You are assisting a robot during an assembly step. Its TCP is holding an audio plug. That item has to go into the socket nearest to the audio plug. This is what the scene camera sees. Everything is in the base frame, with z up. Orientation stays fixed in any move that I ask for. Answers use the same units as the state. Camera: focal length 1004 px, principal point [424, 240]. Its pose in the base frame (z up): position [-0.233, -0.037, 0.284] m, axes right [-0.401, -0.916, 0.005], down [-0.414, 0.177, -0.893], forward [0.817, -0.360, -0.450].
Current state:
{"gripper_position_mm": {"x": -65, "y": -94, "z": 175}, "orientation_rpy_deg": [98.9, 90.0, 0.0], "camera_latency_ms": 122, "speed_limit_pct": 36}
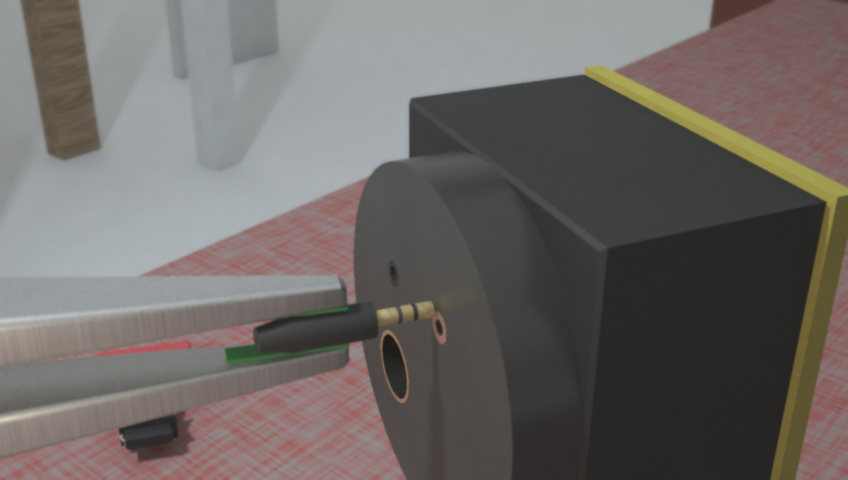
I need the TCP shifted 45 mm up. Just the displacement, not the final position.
{"x": 0, "y": 0, "z": 45}
